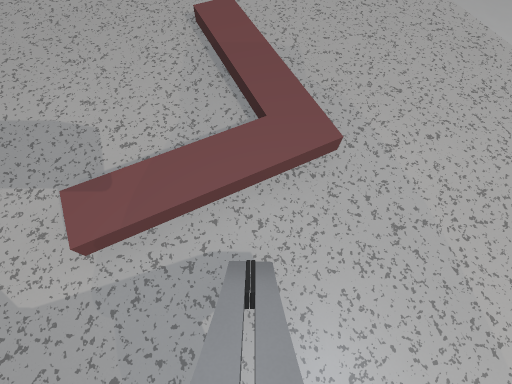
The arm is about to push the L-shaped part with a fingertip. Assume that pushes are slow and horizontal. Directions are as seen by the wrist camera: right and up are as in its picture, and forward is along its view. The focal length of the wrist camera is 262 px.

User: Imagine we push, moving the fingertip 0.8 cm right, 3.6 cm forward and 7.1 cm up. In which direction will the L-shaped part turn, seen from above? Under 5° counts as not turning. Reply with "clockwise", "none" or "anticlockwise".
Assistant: anticlockwise

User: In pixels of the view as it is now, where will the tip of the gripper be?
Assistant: (267, 109)

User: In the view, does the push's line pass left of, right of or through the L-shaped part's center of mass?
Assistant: Right of it

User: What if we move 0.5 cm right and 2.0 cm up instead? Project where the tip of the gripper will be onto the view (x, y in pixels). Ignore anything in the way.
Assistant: (265, 214)

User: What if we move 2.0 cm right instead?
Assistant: (305, 267)

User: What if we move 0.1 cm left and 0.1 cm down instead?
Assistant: (247, 271)

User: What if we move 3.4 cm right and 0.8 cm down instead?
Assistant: (340, 289)
